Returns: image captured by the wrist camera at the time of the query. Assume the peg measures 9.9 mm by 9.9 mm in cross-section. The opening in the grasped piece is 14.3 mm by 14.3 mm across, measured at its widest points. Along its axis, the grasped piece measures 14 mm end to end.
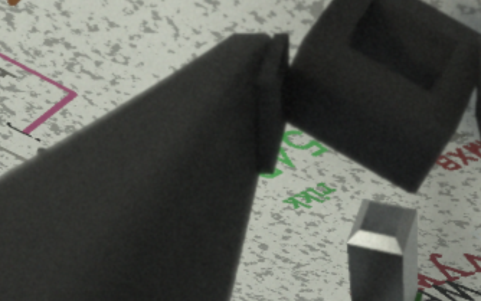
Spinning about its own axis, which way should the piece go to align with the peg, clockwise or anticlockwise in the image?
It should go anticlockwise.

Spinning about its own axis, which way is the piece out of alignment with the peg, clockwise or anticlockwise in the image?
It's out clockwise.

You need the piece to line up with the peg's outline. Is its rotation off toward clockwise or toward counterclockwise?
It's off toward clockwise.

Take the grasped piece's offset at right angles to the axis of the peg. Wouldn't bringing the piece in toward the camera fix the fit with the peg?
No

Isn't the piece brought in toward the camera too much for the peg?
Yes

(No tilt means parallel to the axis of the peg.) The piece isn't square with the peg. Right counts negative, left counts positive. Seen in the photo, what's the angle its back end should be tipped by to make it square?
24.2°

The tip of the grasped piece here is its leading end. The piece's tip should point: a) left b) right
b

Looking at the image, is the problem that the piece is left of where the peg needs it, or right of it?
It's left of it.

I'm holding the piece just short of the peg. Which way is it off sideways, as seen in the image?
Left.

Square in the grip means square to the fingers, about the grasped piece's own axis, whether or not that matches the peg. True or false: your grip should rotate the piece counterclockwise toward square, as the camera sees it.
True
